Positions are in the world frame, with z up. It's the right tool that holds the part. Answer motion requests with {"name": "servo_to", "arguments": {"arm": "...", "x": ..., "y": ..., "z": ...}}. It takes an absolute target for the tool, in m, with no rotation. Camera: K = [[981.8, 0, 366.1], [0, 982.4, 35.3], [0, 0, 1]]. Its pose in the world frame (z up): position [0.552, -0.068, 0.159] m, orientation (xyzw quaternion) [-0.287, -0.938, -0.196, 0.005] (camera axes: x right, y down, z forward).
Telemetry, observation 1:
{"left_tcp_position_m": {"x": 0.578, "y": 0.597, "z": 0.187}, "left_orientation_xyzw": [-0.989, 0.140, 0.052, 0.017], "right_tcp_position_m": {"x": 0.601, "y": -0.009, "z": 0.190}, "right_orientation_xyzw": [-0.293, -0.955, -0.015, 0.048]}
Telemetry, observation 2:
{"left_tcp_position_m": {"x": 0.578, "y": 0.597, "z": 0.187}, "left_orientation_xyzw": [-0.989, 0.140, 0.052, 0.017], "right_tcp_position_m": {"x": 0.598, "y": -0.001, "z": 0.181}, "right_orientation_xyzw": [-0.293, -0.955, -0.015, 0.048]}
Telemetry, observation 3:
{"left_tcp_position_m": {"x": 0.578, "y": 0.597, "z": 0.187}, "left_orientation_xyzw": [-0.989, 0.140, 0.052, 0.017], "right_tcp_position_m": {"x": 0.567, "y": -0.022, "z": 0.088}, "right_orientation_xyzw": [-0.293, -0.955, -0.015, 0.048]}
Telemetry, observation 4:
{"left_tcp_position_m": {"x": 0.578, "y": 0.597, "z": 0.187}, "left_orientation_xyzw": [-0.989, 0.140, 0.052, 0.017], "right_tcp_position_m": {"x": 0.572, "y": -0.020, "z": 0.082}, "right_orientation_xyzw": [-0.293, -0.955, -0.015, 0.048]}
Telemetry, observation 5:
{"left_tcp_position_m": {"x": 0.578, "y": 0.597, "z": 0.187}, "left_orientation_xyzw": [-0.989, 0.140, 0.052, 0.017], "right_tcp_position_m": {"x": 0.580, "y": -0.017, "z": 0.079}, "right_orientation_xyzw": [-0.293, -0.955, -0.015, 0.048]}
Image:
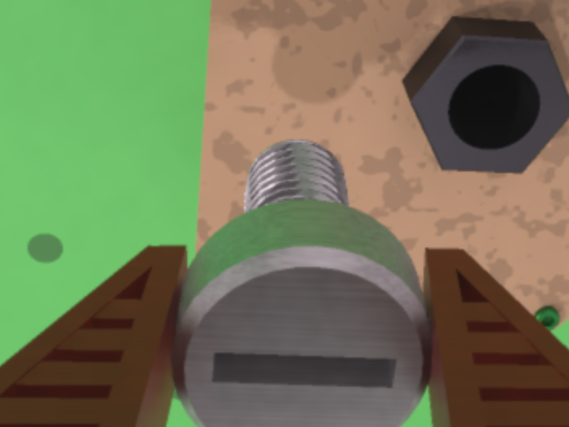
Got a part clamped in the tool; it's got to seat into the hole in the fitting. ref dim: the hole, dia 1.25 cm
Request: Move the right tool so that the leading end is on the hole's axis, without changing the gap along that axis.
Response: {"name": "servo_to", "arguments": {"arm": "right", "x": 0.556, "y": -0.005, "z": 0.079}}

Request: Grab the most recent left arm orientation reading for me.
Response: [-0.989, 0.140, 0.052, 0.017]
